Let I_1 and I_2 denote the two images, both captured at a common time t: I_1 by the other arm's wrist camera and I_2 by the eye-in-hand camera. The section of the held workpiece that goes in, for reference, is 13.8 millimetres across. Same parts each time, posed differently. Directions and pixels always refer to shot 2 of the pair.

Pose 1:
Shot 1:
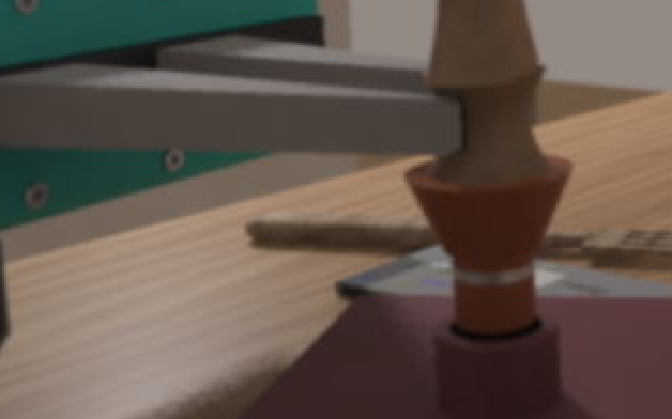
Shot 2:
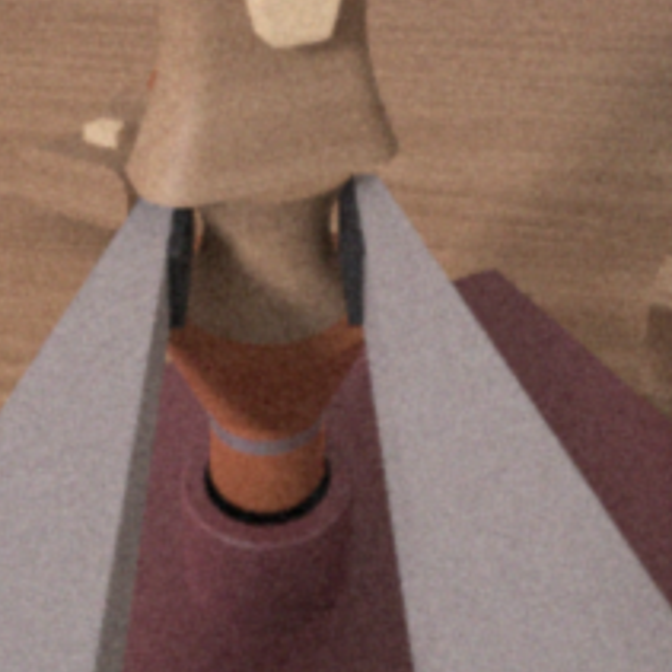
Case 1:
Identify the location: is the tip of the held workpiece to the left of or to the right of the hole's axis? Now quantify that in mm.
0.0 mm
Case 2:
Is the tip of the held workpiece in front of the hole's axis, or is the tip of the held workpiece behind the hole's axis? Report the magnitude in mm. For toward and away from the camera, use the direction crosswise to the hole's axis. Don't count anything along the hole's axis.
0.0 mm
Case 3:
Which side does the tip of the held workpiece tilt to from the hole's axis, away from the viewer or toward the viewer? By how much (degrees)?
0°
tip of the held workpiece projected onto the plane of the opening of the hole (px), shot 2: (267, 474)

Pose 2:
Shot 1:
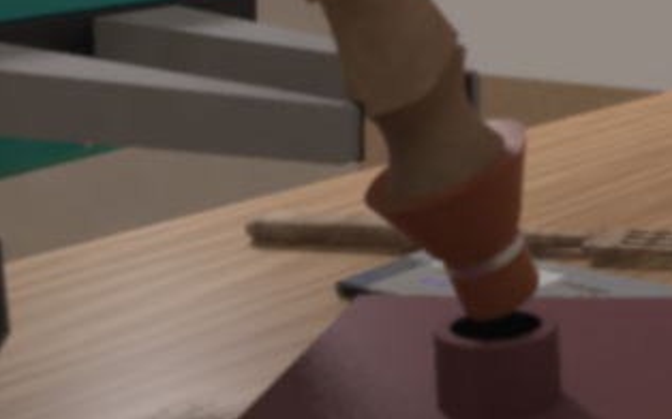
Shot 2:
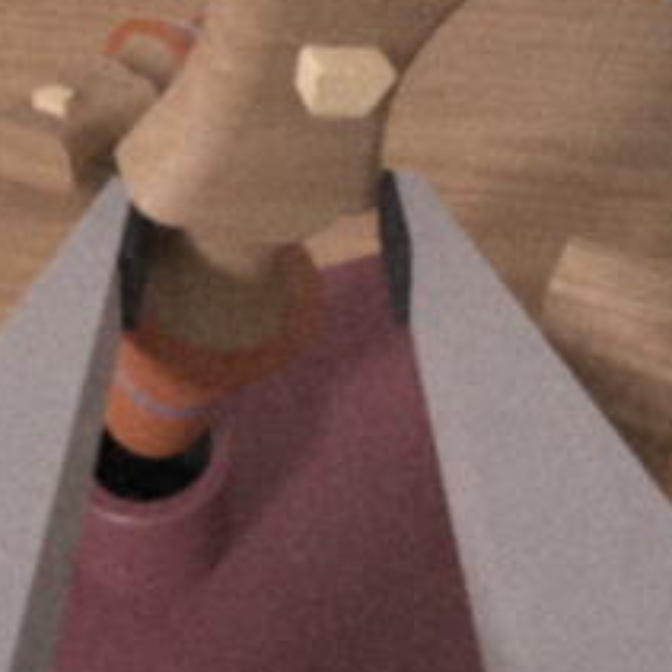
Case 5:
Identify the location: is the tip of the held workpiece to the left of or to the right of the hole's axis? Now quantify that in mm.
0.4 mm right
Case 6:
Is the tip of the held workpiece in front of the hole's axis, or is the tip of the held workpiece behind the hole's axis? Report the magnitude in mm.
1.7 mm behind
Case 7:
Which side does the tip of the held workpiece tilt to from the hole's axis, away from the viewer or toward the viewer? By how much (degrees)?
13° away
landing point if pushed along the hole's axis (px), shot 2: (154, 440)

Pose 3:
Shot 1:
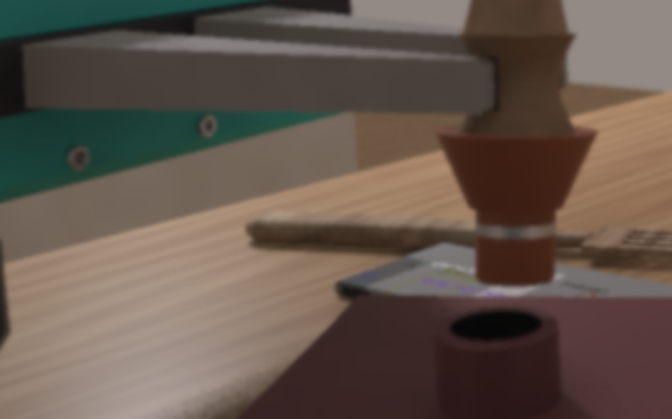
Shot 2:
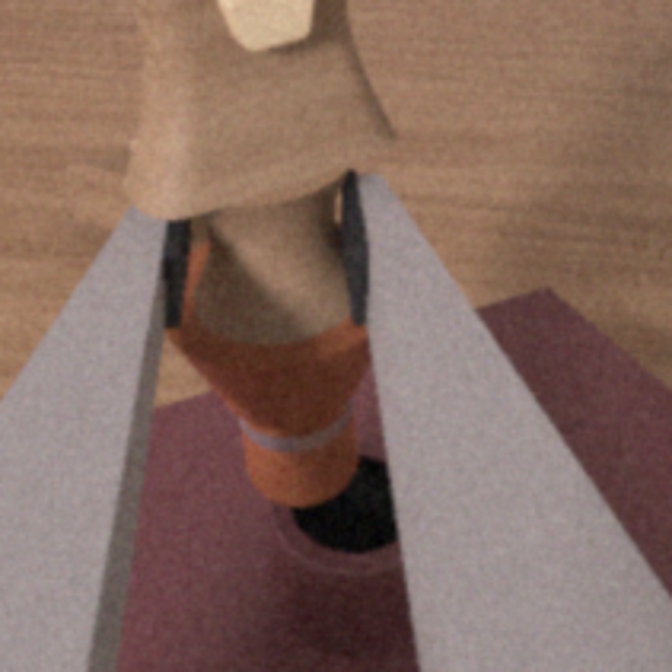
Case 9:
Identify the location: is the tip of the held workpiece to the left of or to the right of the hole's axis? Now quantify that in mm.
6.1 mm left
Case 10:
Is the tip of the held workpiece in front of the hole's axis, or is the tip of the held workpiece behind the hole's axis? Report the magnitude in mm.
0.5 mm in front
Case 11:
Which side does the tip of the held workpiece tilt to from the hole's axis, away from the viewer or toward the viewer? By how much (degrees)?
1° away
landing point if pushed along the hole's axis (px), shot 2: (303, 502)
